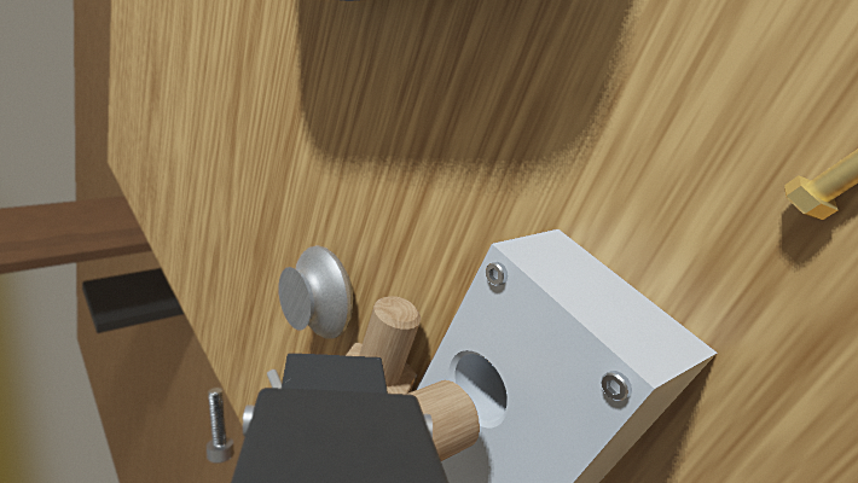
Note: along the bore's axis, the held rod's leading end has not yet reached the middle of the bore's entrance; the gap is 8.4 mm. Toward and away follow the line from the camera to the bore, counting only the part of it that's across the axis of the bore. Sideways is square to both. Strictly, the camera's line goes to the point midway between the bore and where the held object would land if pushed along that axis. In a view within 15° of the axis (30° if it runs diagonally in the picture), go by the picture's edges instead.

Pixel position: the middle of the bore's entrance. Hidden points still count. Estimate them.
[476, 388]

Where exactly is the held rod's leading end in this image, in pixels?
[458, 411]

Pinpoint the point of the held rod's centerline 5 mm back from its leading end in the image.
[445, 417]

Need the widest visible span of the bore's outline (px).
73 px

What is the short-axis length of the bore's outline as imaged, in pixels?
45 px

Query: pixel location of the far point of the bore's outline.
[456, 397]

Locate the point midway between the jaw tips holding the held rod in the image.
[329, 453]

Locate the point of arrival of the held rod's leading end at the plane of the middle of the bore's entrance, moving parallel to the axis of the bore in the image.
[479, 401]
